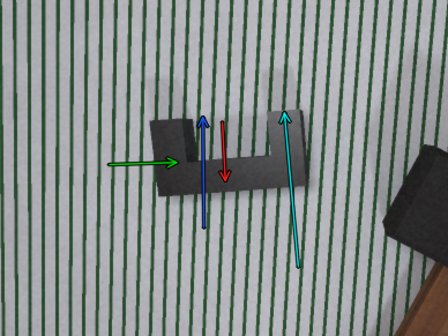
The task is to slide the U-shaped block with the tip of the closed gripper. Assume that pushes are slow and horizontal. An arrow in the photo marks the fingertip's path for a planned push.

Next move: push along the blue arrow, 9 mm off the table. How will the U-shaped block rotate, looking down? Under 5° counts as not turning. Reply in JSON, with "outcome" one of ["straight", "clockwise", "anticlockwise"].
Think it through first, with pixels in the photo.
The push goes from (204, 227) to (202, 117).
In the photo, it goes mostly up.
The center of mass is at (233, 160).
The push's line passes left of the center of mass.
Pushing up, left of the center of mass, turns it clockwise.
Answer: {"outcome": "clockwise"}
